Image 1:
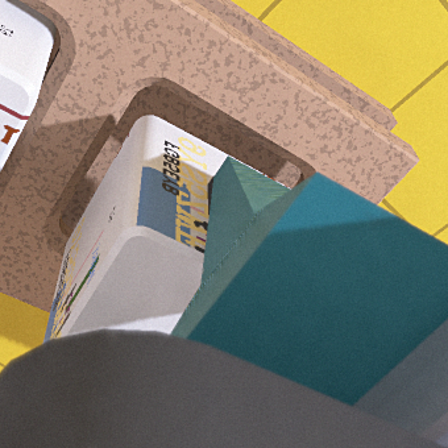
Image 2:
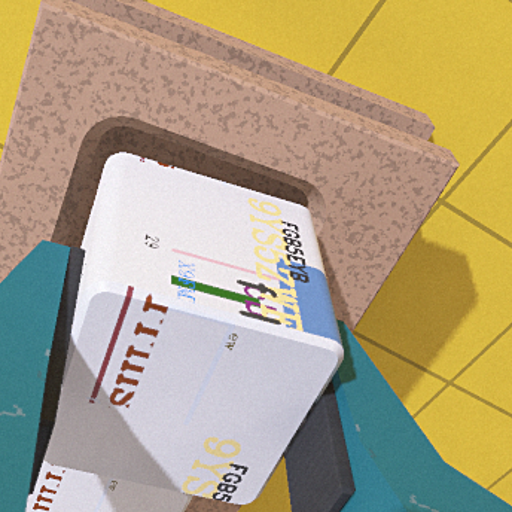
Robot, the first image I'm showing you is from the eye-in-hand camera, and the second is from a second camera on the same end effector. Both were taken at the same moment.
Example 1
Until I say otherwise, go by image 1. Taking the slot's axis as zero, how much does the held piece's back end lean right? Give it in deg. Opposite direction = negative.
-2

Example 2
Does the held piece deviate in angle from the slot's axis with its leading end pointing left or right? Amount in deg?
Right, 2 degrees

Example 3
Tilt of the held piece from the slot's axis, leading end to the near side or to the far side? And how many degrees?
Far side, 1 degree

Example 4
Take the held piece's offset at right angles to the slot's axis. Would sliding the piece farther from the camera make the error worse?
Yes

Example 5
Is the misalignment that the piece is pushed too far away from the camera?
Yes

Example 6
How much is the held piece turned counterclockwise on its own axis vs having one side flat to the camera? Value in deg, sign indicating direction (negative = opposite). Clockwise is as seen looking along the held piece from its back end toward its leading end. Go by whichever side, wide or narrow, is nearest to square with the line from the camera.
-29

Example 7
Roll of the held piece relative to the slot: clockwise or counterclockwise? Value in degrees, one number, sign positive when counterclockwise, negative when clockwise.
3

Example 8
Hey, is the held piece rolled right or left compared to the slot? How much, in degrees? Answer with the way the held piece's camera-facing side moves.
Left, 3 degrees
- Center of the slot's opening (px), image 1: x=180, y=211
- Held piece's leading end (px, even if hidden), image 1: x=181, y=224
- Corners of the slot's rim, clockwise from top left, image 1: x=146, y=82, x=315, y=183, x=206, y=310, x=50, y=238
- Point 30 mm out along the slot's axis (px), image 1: x=188, y=354
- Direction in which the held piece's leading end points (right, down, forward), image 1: [0.00, -0.65, 0.76]
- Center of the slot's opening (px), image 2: x=175, y=257
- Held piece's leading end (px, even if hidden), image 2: x=182, y=264
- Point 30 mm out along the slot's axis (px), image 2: x=173, y=410
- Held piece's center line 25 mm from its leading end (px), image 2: x=181, y=396
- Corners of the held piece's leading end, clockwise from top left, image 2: x=114, y=152, x=309, y=210, x=238, y=355, x=67, y=312
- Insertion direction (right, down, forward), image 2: [0.00, -0.62, 0.79]
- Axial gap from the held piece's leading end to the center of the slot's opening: 2.0 mm
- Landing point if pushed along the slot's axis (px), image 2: x=182, y=256
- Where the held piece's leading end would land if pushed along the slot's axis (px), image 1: x=180, y=216
